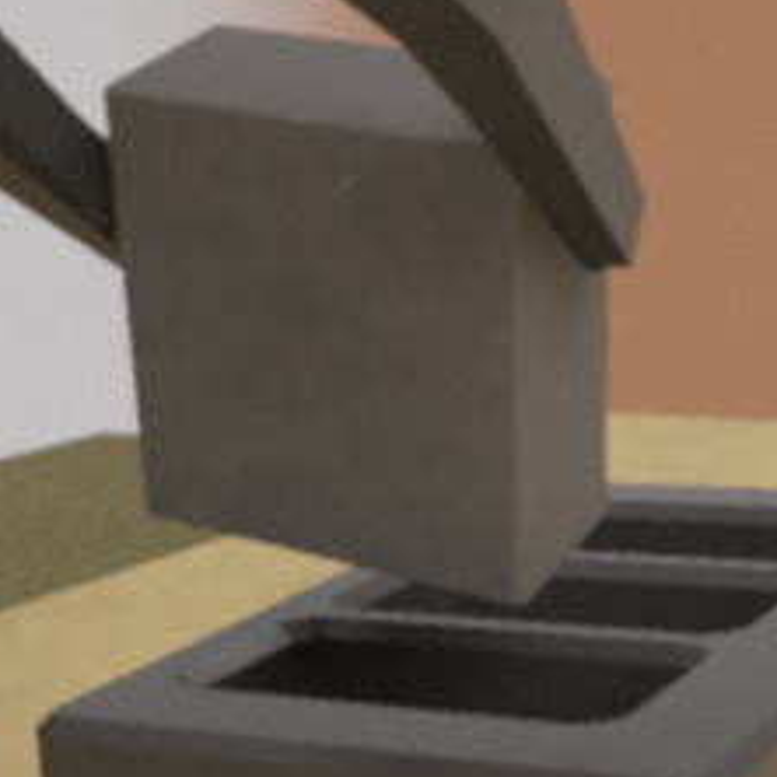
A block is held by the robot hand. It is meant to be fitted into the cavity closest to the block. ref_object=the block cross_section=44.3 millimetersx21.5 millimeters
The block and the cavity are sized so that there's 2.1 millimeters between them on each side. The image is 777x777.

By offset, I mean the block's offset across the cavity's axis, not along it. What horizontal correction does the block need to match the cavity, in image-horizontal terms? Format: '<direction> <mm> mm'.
right 5.5 mm
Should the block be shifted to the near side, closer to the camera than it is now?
Yes
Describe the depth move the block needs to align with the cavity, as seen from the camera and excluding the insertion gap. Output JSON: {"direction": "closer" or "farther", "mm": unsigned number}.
{"direction": "closer", "mm": 2.5}
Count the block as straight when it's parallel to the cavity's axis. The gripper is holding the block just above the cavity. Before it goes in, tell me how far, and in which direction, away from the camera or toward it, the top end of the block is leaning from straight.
18 degrees, toward the camera
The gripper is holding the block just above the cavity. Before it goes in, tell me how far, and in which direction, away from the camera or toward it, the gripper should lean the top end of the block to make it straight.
18 degrees, away from the camera
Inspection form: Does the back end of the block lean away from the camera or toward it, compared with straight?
The back end leans 18° toward the camera.
